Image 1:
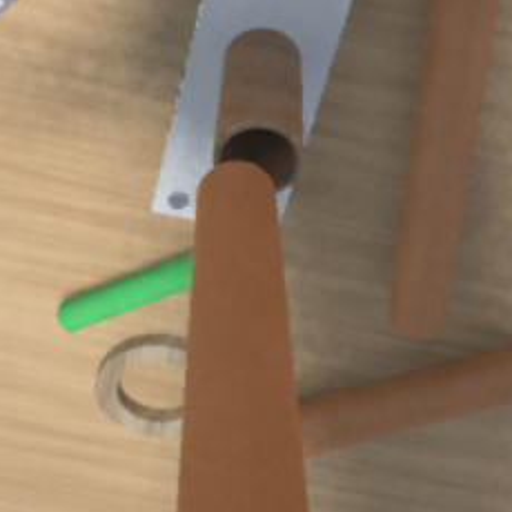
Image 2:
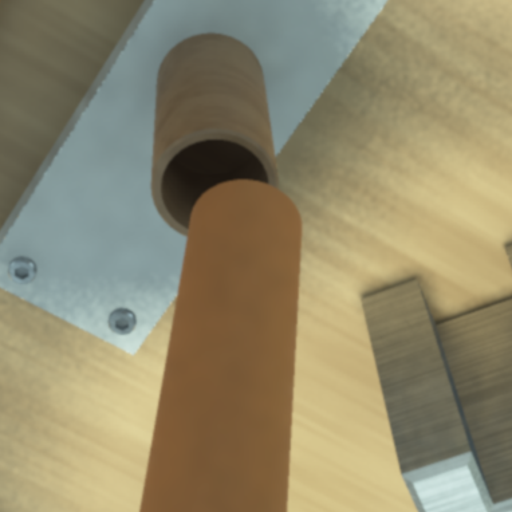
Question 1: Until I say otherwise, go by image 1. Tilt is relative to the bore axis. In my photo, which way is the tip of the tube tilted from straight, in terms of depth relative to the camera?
Away from the camera

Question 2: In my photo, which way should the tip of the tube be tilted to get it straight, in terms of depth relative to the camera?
Toward the camera

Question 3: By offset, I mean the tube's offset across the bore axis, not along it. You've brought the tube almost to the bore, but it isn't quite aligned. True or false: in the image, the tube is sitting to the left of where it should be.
True

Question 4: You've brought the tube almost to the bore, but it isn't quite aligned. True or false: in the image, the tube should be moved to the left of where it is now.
False

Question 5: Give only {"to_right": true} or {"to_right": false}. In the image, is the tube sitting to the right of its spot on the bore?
{"to_right": false}

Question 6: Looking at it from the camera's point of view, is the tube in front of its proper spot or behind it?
behind

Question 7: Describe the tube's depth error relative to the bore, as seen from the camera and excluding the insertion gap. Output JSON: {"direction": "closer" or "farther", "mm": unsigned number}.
{"direction": "farther", "mm": 1.1}

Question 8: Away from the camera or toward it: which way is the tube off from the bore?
away

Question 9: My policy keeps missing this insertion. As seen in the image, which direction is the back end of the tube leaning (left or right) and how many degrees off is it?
Right, 3 degrees

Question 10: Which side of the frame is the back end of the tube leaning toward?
Right

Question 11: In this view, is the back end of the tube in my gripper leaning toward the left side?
No
